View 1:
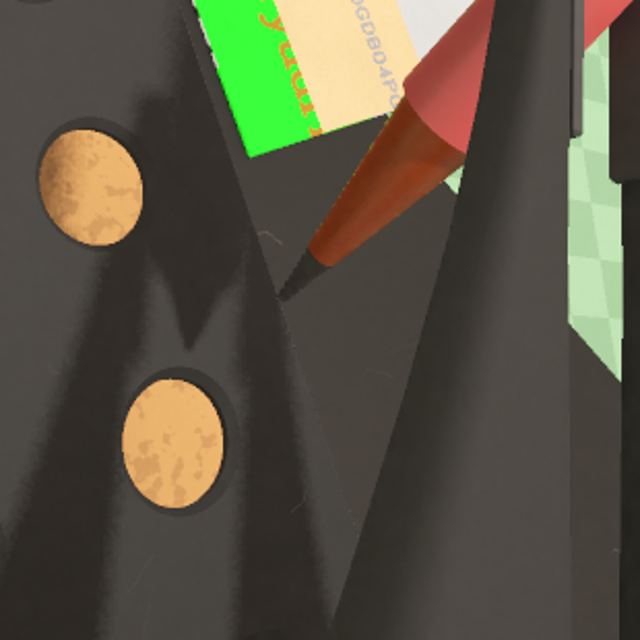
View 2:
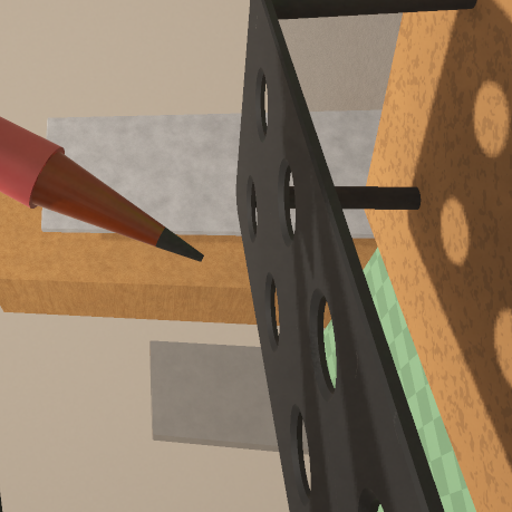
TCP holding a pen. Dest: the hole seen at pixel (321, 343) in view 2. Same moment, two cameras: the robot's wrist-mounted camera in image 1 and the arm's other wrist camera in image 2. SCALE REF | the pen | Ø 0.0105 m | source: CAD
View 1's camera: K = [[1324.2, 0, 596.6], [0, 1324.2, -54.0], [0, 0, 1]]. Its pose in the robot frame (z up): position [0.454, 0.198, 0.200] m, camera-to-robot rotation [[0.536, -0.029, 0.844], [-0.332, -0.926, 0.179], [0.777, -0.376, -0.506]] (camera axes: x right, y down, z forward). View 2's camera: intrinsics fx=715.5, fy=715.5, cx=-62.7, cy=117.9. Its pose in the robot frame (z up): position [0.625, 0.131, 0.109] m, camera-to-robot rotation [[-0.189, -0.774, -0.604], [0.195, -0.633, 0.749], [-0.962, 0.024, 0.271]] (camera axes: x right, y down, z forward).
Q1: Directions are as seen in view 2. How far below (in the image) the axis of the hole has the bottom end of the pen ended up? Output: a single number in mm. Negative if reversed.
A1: -10.3
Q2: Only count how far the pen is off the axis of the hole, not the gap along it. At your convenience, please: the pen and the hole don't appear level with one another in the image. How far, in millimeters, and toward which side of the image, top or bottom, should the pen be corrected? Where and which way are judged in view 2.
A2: Toward the bottom, 10.3 mm
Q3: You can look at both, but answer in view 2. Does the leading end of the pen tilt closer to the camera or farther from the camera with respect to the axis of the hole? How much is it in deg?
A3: 5.2° closer
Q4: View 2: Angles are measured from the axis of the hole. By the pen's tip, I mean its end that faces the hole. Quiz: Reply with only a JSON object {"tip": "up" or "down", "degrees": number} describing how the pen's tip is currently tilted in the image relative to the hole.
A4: {"tip": "down", "degrees": 28.0}
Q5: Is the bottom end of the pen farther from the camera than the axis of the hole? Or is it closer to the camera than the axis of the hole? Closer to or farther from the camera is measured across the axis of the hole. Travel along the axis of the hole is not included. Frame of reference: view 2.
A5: farther
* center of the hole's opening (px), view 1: (182, 439)
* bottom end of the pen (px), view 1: (282, 298)
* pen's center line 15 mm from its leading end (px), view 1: (381, 188)
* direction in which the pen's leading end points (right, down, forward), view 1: [-0.66, 0.73, 0.18]
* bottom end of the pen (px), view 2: (202, 258)
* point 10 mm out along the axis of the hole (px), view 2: (237, 339)
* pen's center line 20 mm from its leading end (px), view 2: (74, 192)
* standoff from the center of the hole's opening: 13.7 mm
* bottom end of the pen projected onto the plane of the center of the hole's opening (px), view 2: (311, 261)
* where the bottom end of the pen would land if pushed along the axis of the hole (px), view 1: (192, 330)
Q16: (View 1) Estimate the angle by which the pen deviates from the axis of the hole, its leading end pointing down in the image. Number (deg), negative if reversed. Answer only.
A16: 25.4
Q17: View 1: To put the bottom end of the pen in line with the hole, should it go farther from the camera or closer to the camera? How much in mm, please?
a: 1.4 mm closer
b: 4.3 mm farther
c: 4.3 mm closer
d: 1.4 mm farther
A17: c
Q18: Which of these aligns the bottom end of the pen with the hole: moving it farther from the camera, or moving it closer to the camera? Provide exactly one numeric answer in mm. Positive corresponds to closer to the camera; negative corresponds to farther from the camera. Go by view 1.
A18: 4.3
